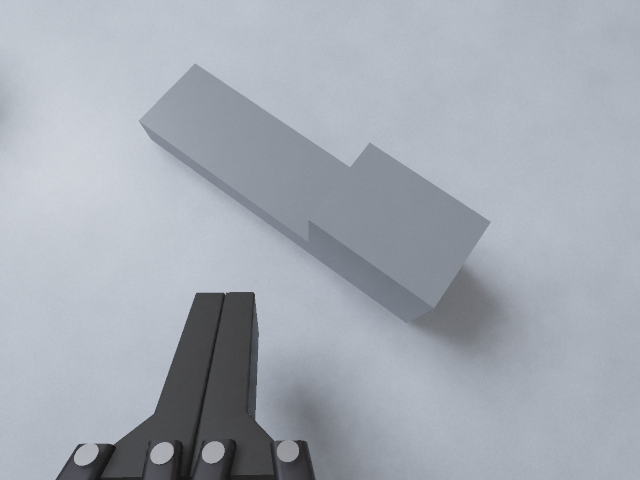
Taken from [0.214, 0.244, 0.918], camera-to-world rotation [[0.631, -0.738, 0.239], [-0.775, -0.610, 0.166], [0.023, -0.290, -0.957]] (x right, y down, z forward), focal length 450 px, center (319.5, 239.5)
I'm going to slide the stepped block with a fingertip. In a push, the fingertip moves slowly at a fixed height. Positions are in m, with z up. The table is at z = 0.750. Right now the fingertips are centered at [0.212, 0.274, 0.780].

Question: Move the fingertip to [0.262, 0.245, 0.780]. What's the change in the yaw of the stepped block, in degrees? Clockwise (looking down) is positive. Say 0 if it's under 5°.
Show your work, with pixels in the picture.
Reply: The push goes from [228, 314] to [401, 251].
In the picture, it goes mostly right.
The center of mass is at [329, 203]. Projected to the push's height, it's at [331, 186].
The push's line passes below the center of mass.
Pushing right, below the center of mass, turns it counterclockwise.
Answer: -17
